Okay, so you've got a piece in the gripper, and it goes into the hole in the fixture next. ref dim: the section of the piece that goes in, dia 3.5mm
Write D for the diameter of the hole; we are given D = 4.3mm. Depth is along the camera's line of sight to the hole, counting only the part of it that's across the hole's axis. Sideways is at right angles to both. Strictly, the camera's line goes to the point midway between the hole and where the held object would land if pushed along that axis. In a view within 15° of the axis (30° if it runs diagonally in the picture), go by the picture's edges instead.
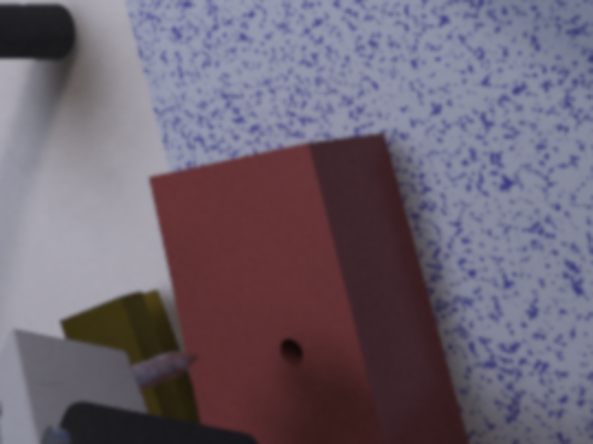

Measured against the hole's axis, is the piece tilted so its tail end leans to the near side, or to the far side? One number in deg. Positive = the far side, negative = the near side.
0.8
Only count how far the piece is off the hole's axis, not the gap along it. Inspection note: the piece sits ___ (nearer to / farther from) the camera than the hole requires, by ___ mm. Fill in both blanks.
Farther from, 2.7 mm
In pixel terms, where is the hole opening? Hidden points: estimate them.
[291, 351]
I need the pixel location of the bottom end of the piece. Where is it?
[197, 355]
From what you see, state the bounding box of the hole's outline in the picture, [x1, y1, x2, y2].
[279, 338, 303, 365]
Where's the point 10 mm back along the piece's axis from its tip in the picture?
[156, 370]
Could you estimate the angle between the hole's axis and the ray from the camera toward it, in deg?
34.9 deg
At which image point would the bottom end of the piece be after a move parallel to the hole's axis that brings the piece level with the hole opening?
[267, 330]
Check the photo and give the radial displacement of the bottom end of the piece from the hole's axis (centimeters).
0.52 cm
